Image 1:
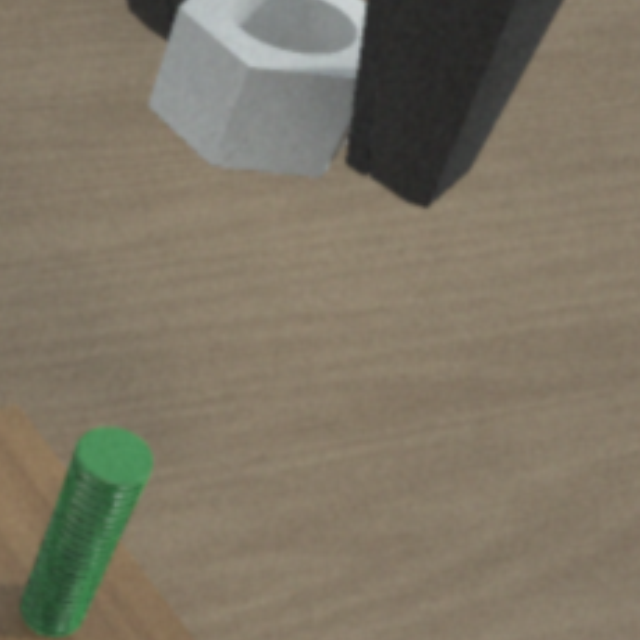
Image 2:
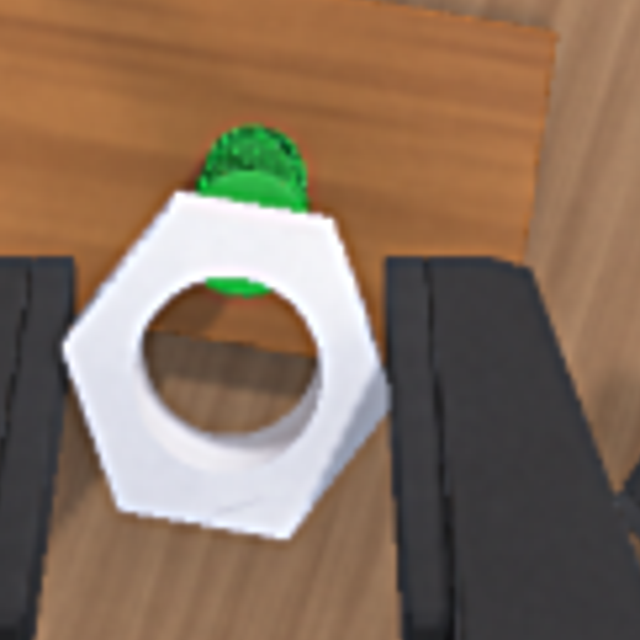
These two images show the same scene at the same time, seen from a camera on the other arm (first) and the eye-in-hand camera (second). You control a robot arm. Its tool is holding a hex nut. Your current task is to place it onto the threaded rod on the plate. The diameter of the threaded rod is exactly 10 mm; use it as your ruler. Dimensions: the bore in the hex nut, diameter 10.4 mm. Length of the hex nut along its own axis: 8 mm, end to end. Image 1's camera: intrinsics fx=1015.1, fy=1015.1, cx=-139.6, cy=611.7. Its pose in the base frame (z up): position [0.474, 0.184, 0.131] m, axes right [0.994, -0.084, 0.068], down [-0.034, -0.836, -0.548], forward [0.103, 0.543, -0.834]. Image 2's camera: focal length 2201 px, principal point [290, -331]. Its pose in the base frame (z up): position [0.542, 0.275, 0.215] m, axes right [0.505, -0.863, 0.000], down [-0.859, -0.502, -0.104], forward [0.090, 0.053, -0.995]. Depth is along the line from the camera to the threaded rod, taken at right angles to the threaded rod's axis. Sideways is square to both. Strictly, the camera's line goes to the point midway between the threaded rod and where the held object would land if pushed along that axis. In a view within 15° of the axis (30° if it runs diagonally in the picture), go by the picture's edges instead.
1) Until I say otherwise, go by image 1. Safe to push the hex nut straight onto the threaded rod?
Yes. It's lined up and straight, so slide it straight on.
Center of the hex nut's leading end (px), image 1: [251, 120]
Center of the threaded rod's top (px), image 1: [115, 453]
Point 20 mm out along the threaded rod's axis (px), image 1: [167, 326]
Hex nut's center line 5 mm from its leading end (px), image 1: [275, 63]
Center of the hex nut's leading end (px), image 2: [231, 343]
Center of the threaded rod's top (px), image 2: [246, 234]
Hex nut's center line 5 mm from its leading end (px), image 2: [229, 360]
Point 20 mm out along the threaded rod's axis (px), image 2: [240, 278]
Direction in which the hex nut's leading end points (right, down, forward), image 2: [0.00, 0.11, 0.99]
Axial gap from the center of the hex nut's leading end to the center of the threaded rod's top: 43.0 mm
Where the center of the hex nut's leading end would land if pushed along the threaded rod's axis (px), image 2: [246, 233]
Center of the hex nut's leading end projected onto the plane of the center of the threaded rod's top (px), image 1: [115, 453]

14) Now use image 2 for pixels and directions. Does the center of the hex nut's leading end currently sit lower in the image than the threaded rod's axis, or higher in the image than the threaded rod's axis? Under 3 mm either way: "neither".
neither
